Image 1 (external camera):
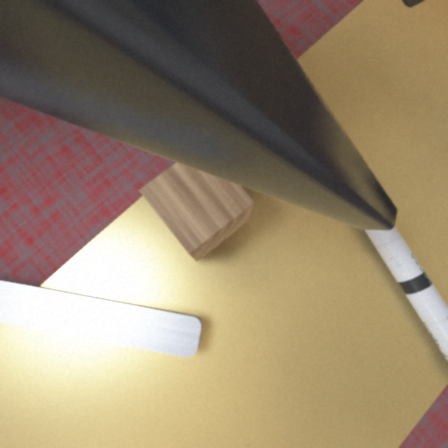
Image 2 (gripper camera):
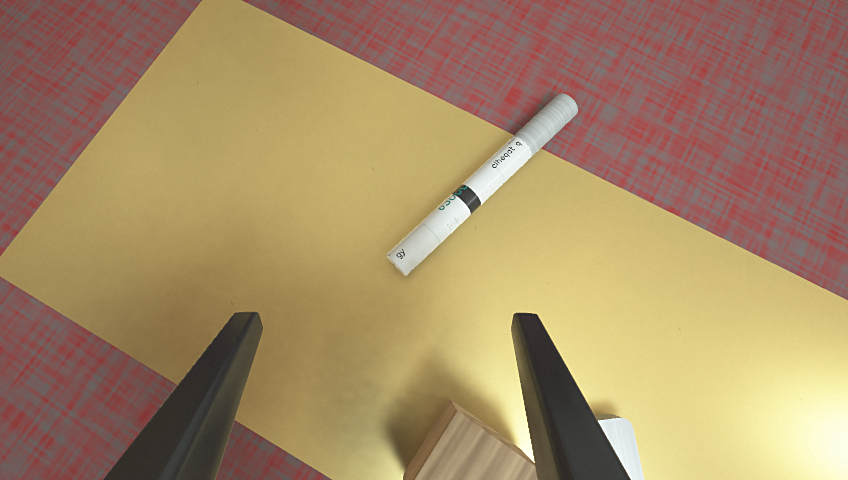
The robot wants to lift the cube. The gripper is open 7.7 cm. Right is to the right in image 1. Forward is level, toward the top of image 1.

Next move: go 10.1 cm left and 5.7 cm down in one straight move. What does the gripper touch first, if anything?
Nothing
